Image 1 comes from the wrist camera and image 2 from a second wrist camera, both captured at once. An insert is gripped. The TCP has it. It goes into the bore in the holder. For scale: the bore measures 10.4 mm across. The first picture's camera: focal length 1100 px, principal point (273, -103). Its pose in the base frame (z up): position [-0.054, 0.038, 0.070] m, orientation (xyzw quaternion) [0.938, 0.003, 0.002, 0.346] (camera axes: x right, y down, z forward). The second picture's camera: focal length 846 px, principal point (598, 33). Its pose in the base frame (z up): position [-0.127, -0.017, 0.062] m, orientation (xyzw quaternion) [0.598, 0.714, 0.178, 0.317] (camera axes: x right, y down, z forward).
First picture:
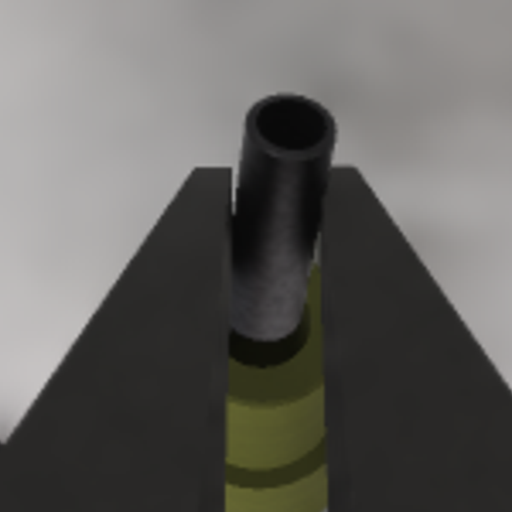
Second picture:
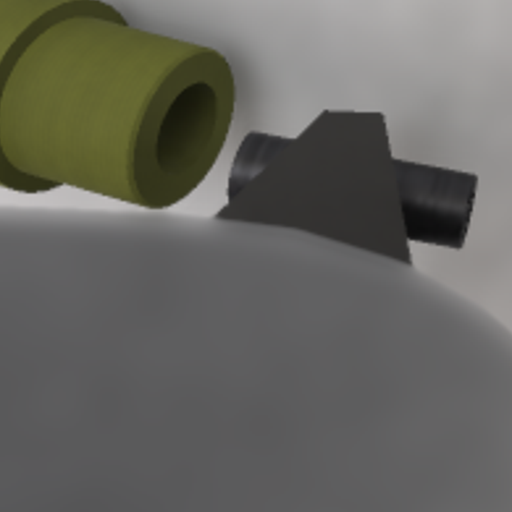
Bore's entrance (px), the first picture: (261, 319)
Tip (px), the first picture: (262, 304)
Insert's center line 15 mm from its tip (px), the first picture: (279, 197)
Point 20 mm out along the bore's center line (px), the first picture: (266, 209)
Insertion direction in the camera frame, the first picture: [-0.03, 0.76, 0.65]
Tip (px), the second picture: (244, 168)
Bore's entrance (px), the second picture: (188, 128)
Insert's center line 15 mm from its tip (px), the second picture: (385, 195)
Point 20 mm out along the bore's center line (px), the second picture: (360, 175)
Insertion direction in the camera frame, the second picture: [-0.97, -0.24, 0.11]
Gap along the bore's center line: 8.5 mm
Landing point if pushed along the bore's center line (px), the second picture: (171, 148)
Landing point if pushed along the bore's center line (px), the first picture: (260, 347)
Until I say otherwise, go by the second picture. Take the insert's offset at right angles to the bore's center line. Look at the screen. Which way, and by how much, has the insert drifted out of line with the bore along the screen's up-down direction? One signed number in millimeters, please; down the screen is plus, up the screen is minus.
+2.5 mm
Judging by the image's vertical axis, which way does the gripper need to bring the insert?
Up
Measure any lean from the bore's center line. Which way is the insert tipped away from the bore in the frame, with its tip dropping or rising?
dropping
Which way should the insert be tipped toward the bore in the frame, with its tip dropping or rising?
rising
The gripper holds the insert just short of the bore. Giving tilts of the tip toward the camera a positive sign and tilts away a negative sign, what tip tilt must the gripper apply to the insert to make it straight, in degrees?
-8°
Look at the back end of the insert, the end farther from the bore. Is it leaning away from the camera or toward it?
Away
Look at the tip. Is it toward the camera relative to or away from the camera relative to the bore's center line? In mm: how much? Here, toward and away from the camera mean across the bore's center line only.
1.8 mm toward
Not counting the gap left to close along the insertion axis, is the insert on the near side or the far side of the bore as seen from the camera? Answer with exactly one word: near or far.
near
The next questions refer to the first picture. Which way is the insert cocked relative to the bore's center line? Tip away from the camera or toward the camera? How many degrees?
8° toward
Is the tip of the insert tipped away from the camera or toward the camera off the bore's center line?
Toward
